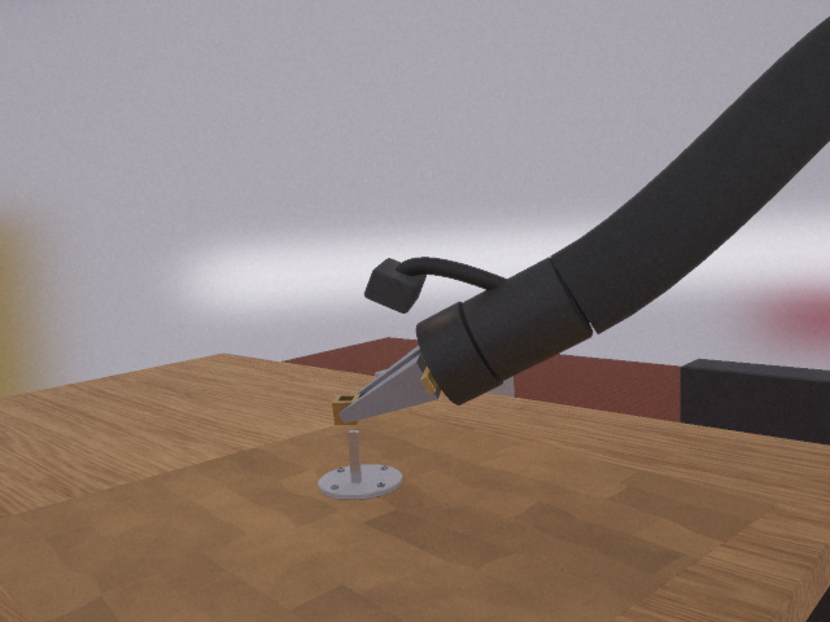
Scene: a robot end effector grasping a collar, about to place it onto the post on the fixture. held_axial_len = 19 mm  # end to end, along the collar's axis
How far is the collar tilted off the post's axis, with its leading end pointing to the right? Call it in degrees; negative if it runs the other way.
2
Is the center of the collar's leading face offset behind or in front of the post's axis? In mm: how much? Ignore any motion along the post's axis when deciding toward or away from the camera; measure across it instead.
Can't tell exactly from this view: somewhere between 8 mm in front and 8 mm behind. A closer look or another angle would help.
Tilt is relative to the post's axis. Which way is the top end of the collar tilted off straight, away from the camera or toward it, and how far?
Toward the camera, 6 degrees
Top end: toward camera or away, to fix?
away
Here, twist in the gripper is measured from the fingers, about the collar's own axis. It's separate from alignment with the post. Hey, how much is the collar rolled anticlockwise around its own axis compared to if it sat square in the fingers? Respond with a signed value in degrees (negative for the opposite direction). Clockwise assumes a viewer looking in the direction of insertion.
0
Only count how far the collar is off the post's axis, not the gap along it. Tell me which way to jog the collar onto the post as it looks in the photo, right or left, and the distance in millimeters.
Right, 3 millimeters
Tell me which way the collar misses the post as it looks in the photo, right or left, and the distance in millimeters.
Left, 3 millimeters
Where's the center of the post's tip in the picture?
(353,431)
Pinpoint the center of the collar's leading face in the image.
(348,420)
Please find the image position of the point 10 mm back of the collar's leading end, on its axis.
(347,409)
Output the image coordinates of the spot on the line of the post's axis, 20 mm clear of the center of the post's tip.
(351,407)
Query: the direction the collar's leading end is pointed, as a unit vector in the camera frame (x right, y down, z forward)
[0.08, 0.97, 0.23]
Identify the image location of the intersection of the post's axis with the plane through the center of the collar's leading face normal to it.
(352,421)
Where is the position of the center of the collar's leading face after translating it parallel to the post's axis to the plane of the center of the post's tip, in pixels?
(349,429)
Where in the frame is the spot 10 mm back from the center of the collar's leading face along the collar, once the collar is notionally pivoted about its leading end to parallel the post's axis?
(347,408)
